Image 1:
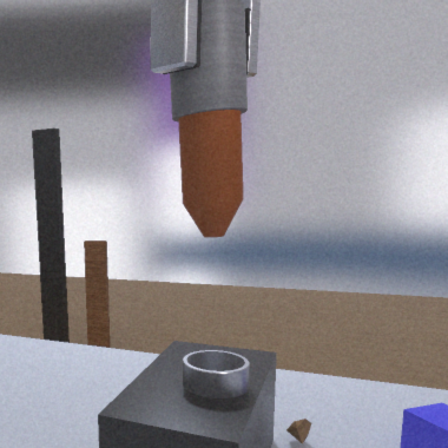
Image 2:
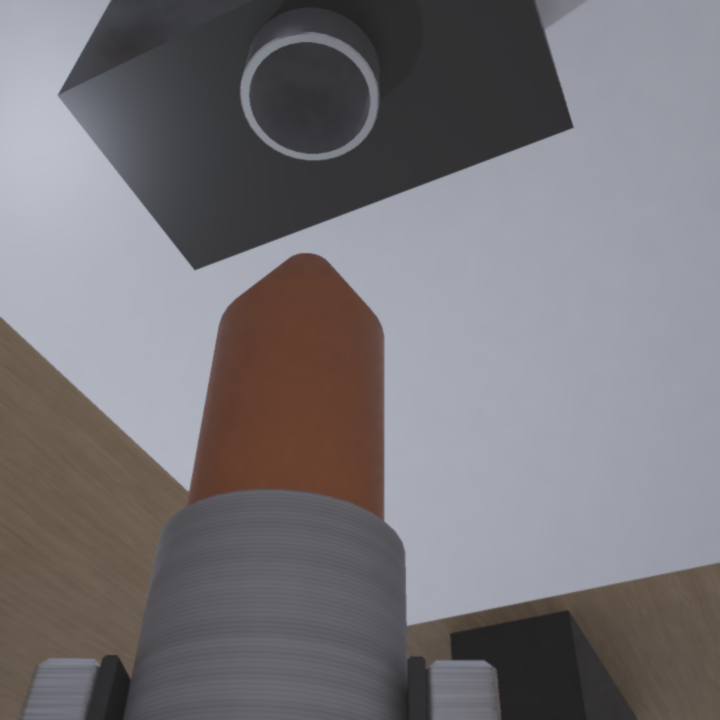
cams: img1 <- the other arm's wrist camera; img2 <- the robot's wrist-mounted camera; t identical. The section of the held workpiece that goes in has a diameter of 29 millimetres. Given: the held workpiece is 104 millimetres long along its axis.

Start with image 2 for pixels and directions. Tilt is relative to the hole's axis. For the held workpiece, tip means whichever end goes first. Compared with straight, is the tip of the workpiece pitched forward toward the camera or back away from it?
The tip is pitched forward toward the camera.
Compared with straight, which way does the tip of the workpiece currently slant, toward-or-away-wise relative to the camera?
Toward the camera
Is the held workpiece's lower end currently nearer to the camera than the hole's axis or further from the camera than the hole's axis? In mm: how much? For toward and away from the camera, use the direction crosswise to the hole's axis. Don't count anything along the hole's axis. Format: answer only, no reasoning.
1.7 mm nearer
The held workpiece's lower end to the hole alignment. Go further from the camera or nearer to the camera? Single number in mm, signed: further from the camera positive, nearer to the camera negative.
1.7
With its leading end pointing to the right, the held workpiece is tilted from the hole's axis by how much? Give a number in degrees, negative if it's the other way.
-1
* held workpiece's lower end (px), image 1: (213, 236)
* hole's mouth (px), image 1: (215, 360)
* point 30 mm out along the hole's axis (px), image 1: (216, 305)
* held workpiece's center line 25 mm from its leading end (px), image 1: (211, 185)
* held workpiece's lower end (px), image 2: (307, 271)
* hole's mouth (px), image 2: (309, 100)
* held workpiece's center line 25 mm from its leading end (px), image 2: (298, 373)
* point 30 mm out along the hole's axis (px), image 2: (300, 169)
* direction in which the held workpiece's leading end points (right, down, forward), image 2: [0.02, -0.76, 0.65]
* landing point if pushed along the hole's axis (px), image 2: (326, 96)
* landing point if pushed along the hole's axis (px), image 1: (212, 363)
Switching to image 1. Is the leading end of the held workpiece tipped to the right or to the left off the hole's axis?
right
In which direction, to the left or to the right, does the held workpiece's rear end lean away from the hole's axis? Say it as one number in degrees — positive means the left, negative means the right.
3
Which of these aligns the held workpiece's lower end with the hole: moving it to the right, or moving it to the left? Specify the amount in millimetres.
1.6 mm right
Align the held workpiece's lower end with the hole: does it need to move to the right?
yes
